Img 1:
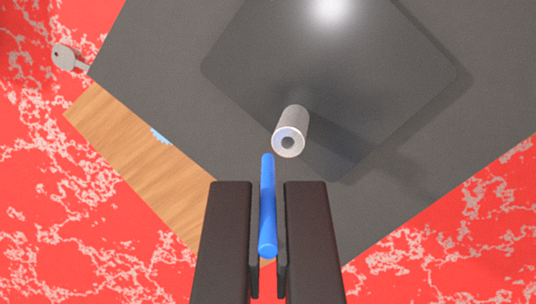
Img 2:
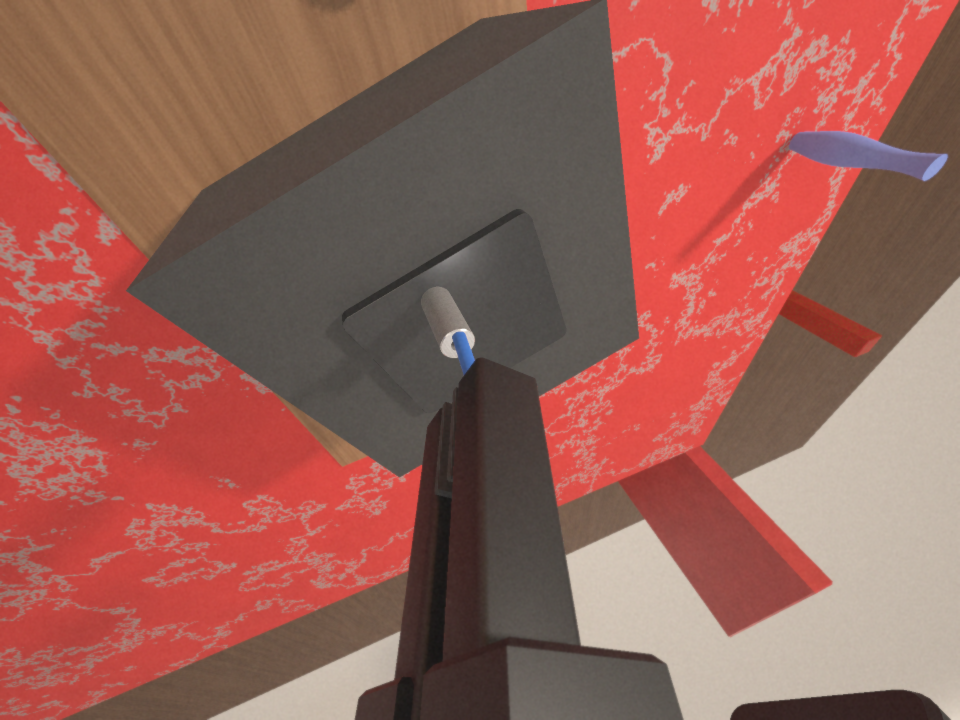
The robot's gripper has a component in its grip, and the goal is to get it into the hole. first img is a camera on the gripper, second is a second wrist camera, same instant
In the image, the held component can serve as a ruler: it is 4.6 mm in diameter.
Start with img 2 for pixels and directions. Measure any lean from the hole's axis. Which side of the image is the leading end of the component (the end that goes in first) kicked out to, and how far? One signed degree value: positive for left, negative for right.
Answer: -6.6°
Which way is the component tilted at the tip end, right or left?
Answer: Right
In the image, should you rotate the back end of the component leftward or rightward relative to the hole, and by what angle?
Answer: Rightward, 6.6°
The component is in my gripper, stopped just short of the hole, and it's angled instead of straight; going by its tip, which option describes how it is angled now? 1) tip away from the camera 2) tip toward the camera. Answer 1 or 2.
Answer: 2
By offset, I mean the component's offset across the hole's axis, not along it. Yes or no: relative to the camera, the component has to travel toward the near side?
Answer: No
